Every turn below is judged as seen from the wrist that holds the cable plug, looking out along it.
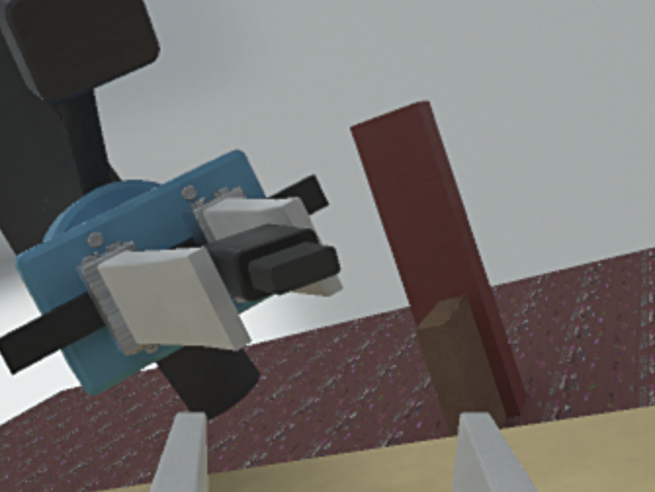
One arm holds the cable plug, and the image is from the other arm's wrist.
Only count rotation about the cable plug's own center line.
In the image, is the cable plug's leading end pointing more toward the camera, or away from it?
toward
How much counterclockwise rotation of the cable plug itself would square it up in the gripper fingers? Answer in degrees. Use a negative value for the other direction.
-9.3
